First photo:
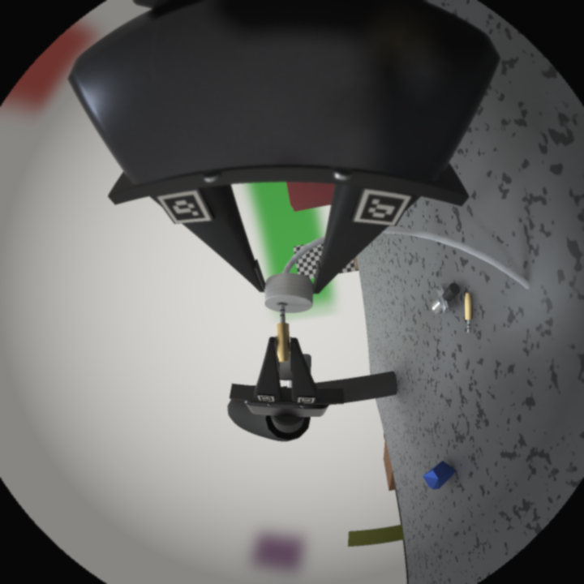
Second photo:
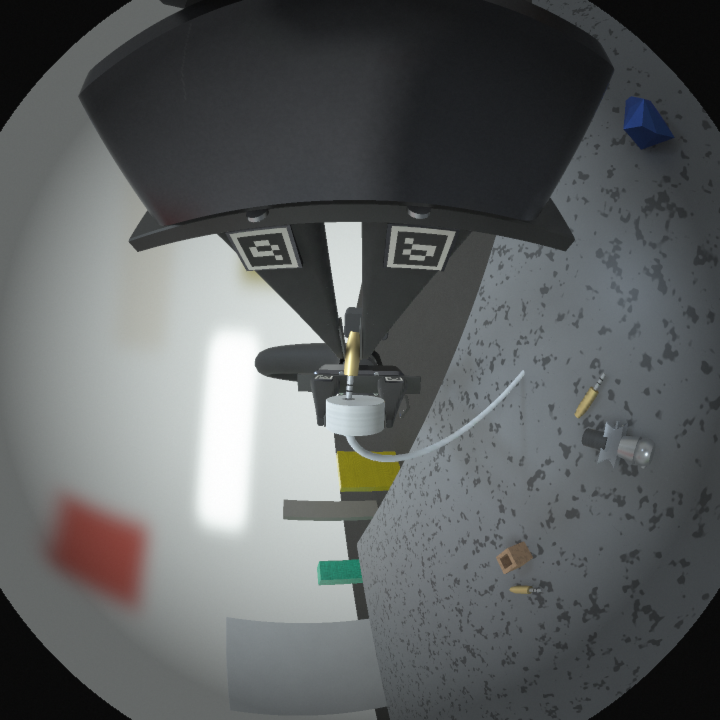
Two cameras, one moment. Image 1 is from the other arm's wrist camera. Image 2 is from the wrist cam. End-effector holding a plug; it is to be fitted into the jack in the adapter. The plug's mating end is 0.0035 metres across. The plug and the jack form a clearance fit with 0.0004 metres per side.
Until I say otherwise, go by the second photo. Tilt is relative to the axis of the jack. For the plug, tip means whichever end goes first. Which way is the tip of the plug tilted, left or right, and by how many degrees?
Left, 4 degrees

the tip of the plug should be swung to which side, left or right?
right

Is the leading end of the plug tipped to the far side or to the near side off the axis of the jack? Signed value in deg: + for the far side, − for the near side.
0
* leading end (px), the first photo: [282, 304]
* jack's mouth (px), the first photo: [282, 304]
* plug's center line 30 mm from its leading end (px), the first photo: [283, 348]
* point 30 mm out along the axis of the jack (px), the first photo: [279, 348]
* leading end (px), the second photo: [348, 398]
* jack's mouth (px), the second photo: [348, 399]
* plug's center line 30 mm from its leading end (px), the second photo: [353, 346]
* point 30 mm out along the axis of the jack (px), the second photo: [349, 347]
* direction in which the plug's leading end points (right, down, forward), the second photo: [-0.10, 0.99, 0.05]
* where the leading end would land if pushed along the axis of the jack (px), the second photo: [348, 399]
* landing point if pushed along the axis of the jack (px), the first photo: [282, 304]
